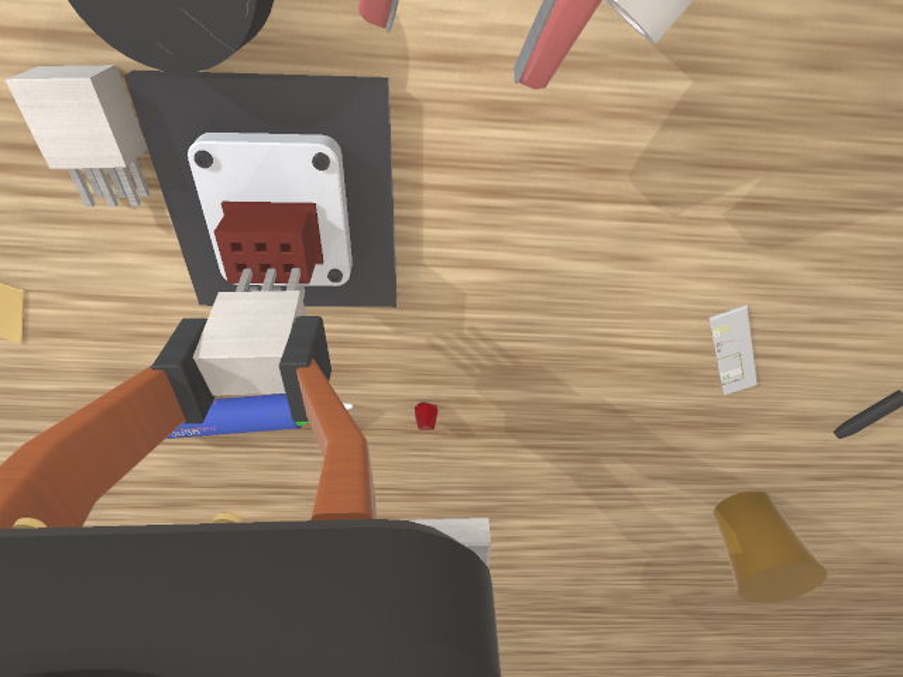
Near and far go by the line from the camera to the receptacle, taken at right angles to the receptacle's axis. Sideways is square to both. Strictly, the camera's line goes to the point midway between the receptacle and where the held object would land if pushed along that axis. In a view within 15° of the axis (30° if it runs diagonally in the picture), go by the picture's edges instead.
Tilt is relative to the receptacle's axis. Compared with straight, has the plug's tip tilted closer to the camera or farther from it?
Closer to the camera.
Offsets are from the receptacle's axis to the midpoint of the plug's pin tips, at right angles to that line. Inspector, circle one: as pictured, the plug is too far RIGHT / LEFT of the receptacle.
Right
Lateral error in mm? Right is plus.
6.2 mm
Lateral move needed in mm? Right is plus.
-6.2 mm
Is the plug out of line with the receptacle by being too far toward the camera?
No
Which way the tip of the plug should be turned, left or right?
It should be turned to the right.
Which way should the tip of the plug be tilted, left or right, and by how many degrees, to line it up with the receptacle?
Right, 3.8 degrees
